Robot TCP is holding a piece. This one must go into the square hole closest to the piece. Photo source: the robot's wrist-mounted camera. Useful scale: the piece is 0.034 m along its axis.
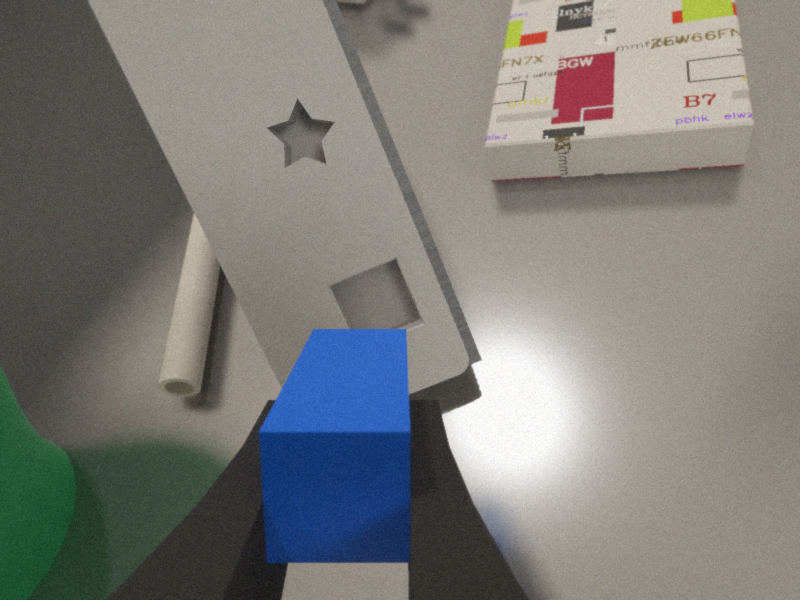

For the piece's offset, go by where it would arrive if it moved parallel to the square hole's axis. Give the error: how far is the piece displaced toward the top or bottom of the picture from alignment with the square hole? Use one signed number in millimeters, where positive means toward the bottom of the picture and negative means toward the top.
+3 mm
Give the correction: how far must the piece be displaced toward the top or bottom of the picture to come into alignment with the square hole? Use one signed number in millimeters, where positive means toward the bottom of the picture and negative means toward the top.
-3 mm
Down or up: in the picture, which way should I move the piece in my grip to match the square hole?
up
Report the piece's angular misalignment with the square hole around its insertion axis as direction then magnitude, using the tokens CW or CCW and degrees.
CW 23
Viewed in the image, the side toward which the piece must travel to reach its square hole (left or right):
Right
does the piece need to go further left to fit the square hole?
no
